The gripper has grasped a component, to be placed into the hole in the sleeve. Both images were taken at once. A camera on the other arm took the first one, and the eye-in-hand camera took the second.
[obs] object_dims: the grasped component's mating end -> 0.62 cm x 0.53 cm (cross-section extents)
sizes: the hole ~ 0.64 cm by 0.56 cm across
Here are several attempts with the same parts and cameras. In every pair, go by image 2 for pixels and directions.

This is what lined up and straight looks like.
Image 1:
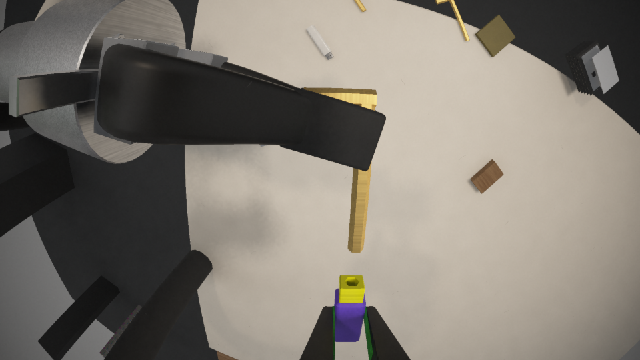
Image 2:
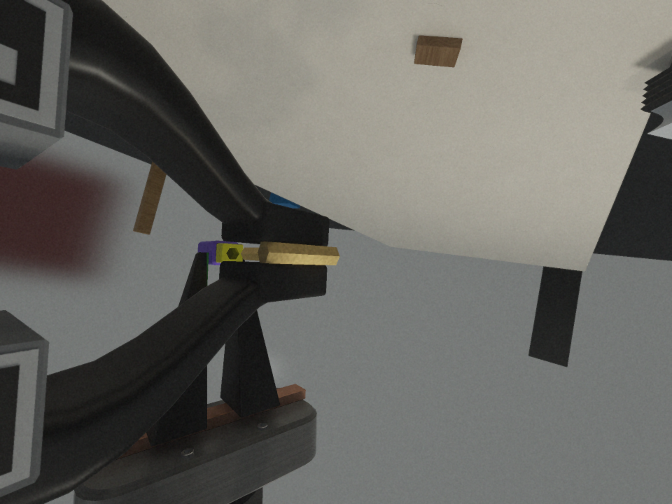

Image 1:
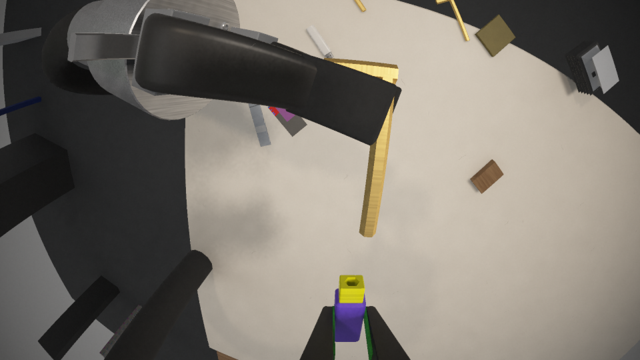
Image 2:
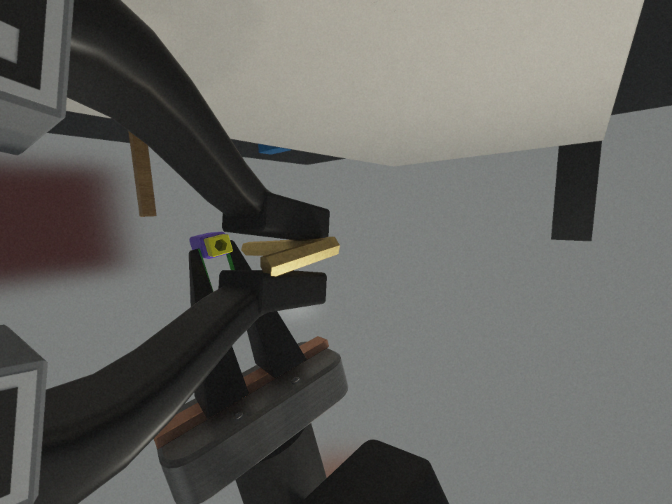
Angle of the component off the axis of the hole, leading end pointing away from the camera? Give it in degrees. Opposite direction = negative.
-2
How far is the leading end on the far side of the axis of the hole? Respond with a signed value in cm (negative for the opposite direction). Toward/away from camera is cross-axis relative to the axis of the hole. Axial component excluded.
+0.4

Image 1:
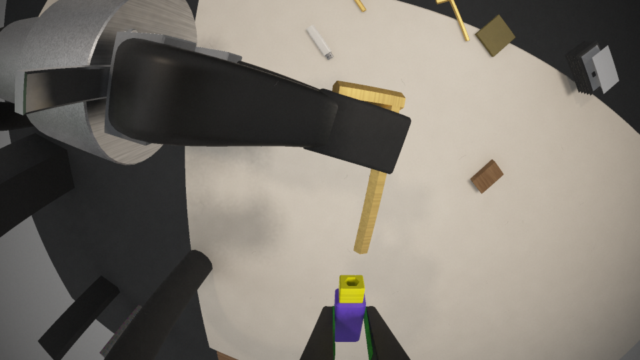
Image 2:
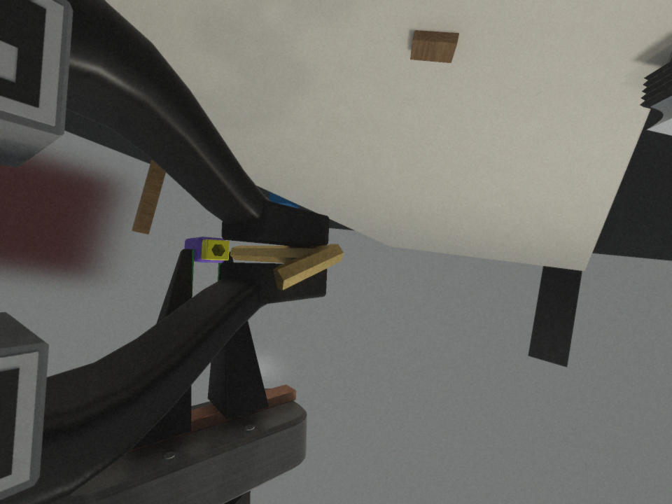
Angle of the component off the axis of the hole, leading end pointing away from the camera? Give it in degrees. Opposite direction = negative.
-7
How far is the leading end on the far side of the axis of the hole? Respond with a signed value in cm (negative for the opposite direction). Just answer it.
+0.2

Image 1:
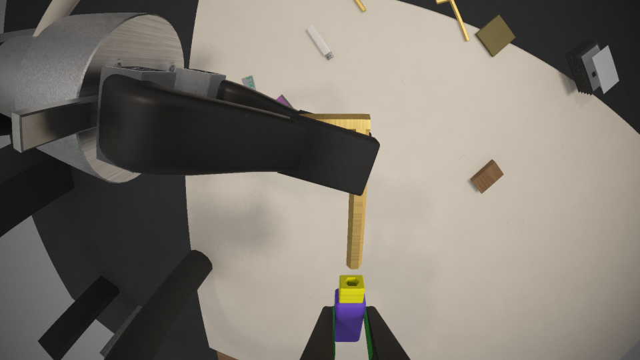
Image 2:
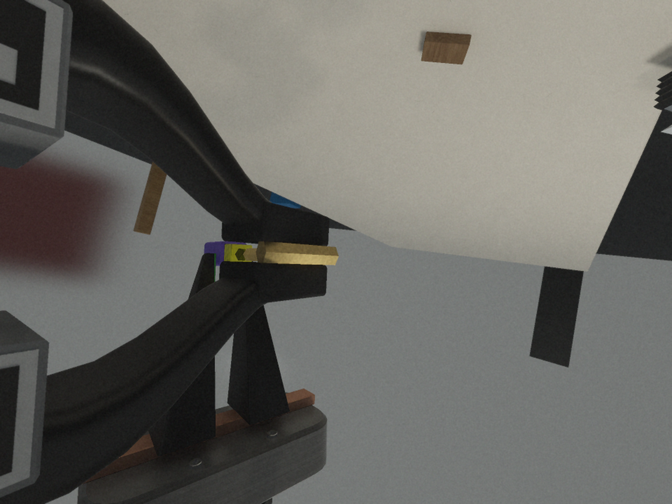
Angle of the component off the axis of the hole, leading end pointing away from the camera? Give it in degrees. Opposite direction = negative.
+2
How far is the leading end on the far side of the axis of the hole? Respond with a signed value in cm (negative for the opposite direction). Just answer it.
0.0
